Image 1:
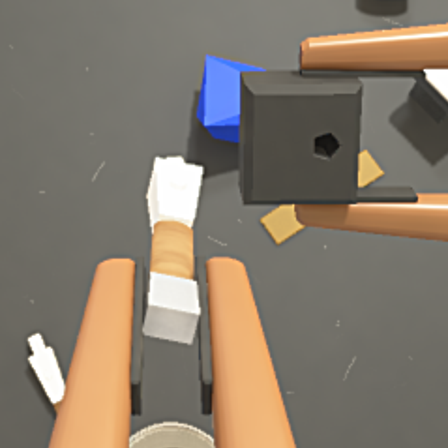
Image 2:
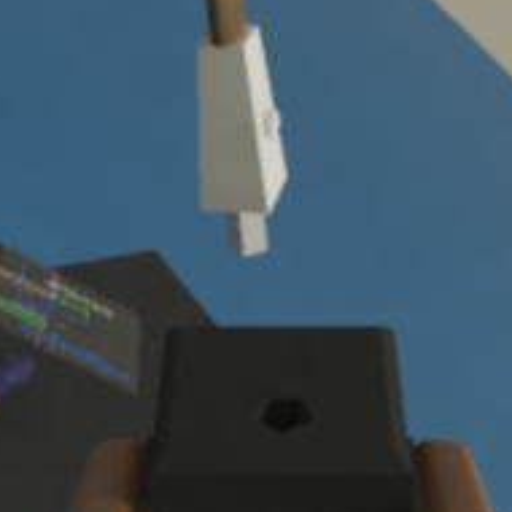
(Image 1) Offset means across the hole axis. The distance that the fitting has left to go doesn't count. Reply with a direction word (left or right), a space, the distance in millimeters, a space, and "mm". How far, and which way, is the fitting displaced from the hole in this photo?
left 34.1 mm

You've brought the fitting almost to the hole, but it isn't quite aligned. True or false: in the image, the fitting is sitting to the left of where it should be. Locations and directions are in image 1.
True

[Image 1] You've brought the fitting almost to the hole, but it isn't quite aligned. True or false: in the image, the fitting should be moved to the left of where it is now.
False

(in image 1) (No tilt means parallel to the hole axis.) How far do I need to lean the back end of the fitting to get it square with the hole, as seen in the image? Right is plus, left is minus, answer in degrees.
2°

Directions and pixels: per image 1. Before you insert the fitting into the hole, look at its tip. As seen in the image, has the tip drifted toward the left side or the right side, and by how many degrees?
The right side, 2 degrees

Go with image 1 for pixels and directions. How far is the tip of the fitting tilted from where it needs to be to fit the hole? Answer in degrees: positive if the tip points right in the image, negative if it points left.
+2°

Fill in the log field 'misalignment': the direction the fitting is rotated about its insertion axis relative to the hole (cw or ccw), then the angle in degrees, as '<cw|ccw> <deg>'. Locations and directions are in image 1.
cw 13

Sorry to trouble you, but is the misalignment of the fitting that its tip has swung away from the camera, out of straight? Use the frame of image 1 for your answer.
No

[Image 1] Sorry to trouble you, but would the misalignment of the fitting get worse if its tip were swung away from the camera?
No

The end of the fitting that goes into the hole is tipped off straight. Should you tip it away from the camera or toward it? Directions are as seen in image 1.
away
